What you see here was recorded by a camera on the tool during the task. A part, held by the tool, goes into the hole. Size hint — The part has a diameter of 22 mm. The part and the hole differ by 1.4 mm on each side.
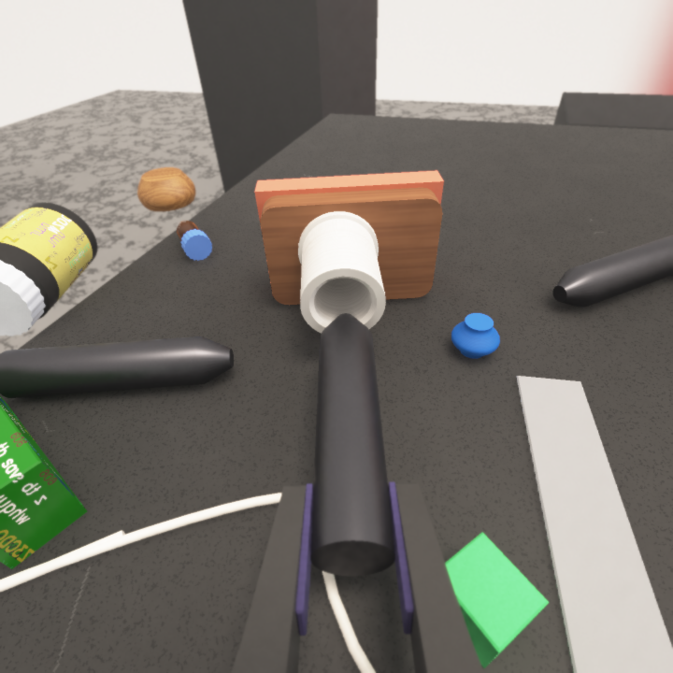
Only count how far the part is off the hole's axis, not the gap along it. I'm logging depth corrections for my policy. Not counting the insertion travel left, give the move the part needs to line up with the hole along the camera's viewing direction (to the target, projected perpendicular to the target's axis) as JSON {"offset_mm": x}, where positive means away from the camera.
{"offset_mm": -8.6}
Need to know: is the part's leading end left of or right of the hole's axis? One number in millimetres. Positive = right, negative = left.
+0.5
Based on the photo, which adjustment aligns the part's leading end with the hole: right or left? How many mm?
Left, 0.5 mm
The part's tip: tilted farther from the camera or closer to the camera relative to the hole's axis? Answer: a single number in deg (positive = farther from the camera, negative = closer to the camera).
+1
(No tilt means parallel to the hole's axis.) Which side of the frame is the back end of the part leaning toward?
Left
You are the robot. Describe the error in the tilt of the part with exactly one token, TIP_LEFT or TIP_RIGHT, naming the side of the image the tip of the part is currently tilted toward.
TIP_RIGHT
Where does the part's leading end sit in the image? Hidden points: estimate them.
[345, 321]
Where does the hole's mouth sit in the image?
[343, 305]
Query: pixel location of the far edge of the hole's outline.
[345, 327]
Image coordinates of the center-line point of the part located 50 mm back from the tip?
[348, 409]
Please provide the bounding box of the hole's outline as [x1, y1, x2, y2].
[314, 280, 371, 327]
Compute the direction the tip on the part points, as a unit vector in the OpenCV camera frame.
[0.00, -0.66, 0.75]
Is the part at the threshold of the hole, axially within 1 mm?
Yes
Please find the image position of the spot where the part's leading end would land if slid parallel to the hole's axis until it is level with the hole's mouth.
[345, 320]
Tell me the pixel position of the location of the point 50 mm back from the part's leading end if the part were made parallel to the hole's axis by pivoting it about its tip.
[353, 411]
